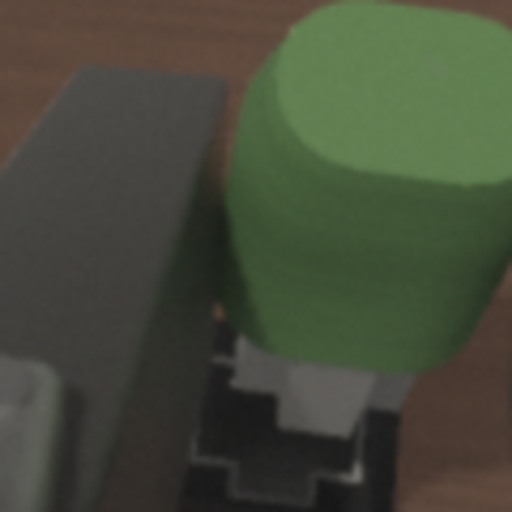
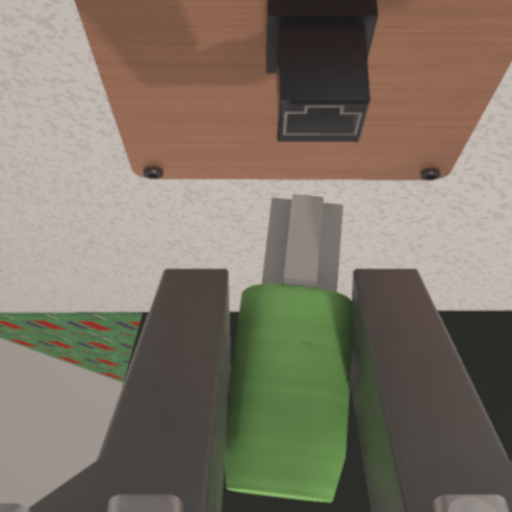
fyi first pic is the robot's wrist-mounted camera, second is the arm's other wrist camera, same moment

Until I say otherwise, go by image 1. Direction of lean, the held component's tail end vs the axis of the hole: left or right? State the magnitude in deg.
right, 6.3 degrees

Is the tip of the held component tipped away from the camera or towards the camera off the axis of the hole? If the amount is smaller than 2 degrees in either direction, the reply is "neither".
neither

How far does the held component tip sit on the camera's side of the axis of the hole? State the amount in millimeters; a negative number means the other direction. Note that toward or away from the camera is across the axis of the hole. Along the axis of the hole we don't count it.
0

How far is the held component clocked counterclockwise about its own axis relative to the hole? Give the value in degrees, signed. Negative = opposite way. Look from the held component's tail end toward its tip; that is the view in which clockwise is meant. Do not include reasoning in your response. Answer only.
0.8

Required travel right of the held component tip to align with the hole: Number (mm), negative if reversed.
-3

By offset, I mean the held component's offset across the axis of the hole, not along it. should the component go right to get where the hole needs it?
no
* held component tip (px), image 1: (319, 353)
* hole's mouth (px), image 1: (279, 417)
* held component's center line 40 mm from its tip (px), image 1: (404, 119)
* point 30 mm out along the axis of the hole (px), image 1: (274, 274)
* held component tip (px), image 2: (306, 208)
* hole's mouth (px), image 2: (321, 123)
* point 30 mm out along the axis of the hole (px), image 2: (327, 292)
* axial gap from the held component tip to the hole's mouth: 16 mm
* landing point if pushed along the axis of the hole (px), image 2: (304, 123)
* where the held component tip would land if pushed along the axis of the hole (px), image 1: (317, 422)
